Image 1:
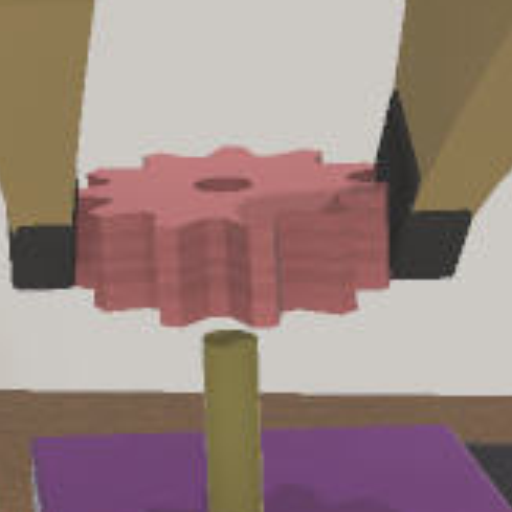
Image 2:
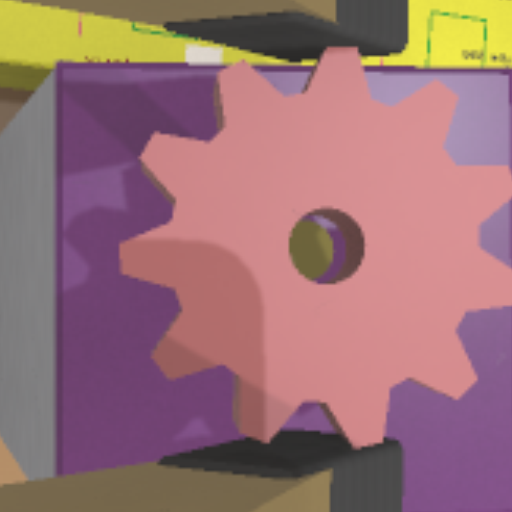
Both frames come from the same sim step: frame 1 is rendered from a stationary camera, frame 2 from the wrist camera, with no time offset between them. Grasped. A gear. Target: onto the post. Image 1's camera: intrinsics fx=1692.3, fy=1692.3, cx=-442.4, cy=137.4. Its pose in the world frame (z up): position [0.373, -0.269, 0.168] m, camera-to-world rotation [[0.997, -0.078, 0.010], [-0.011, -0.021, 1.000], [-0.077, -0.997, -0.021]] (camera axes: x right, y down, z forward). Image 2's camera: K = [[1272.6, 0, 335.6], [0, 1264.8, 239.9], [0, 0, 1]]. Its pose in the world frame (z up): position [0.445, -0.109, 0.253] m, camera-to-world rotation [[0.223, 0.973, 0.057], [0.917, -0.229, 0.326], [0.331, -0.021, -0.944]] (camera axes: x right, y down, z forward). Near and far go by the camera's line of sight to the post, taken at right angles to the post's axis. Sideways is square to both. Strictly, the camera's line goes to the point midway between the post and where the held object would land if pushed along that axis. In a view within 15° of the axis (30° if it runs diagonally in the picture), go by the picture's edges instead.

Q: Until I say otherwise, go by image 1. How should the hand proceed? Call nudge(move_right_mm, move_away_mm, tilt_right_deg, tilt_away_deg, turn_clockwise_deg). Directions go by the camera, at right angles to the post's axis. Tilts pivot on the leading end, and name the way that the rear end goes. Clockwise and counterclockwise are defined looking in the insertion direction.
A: nudge(-0.1, 0.0, 1, 0, 0)
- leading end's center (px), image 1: (228,278)
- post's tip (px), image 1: (229,338)
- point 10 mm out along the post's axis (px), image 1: (227,257)
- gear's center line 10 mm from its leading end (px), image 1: (223,195)
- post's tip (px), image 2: (302,250)
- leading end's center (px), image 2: (311,250)
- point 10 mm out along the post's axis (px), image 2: (314,249)
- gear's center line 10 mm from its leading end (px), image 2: (325,246)
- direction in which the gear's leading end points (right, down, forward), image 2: [-0.13, 0.04, 0.99]
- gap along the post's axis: 7.4 mm
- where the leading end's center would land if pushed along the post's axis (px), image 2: (302,251)
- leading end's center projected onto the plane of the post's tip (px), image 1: (230,338)
